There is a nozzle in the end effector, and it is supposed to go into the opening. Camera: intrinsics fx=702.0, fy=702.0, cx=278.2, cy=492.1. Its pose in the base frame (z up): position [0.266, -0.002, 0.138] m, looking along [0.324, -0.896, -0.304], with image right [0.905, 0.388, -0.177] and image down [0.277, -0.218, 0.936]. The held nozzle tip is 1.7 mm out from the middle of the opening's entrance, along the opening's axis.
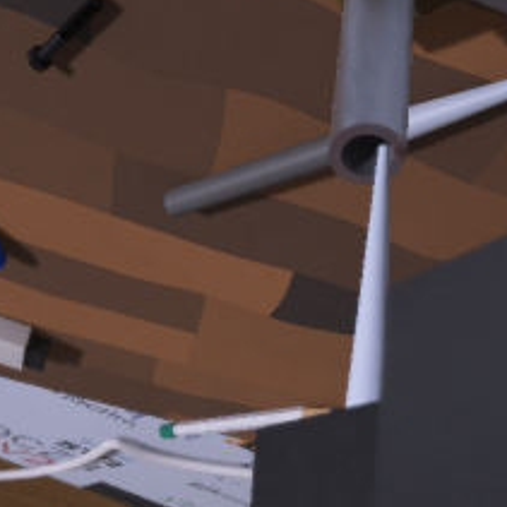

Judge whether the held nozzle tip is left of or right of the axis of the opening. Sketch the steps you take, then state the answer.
Tip at (383, 148), opening at (366, 155)
Gap along the axis ≈ 1.7 mm
Pushed straight in, it lands at (384, 139)
Its miss has a component of 16.4 px right
Scale that way ≈ 7.11 px/mm
Offset = 16.4 / 7.11 = 2.3 mm
Final answer: Right
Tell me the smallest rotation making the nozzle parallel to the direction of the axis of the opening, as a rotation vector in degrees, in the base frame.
[-14, -8, 1]
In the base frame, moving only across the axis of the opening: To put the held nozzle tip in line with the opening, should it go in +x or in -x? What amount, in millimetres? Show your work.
Move right ≈ -2.3 mm, along [0.89, 0.46, -0.08]
Move away from the camera ≈ 3.0 mm, along [0.46, -0.89, 0.03]
x: -2.3 × 0.89 + 3.0 × 0.46 = -0.7 mm
Final answer: -x, 0.7 mm
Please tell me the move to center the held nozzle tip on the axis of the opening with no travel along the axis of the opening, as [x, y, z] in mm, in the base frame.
[-0.7, -3.7, 0.3]
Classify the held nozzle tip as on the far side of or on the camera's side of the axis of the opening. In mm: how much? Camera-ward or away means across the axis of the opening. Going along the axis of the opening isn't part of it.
Camera's side, 3.0 mm
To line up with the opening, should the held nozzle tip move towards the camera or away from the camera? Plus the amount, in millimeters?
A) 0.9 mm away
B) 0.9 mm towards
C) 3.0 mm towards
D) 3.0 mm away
D
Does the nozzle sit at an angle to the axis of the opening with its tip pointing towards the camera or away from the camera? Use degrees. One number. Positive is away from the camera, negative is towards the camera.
-16
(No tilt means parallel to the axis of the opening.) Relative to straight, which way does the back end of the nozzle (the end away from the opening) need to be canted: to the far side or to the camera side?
Camera side
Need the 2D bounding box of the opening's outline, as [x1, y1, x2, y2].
[340, 134, 393, 175]
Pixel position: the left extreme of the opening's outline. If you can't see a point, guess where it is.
(340, 155)
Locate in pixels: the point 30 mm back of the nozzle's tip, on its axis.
(370, 360)
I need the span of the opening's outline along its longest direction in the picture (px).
52 px
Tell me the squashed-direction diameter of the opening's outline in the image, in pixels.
41 px
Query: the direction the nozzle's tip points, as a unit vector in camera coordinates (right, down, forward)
[0.07, -0.99, 0.08]
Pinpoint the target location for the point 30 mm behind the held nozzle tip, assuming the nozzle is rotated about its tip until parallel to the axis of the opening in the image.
(370, 334)
